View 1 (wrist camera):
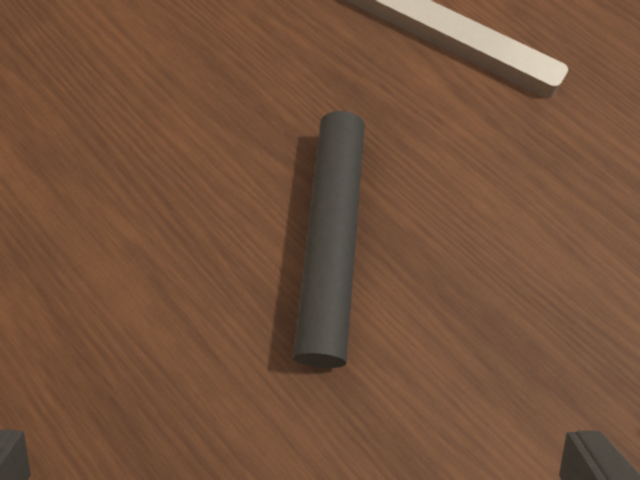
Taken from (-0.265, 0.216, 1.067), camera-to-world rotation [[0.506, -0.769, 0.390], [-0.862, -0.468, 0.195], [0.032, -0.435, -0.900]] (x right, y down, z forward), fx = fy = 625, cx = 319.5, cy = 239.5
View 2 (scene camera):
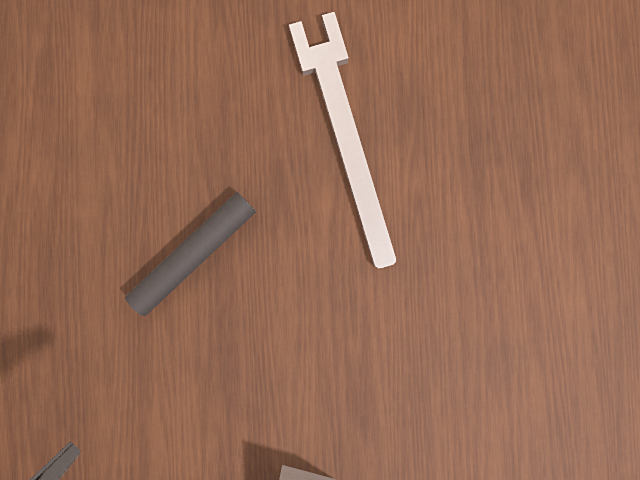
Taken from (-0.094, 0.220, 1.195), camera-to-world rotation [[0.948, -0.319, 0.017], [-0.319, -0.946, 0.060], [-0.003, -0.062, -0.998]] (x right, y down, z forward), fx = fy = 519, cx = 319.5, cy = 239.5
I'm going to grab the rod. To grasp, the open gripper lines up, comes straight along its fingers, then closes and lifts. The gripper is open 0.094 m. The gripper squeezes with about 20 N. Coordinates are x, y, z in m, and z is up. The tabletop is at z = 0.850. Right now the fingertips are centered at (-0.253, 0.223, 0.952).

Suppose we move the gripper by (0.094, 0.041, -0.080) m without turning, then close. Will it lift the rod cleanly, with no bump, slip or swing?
No.
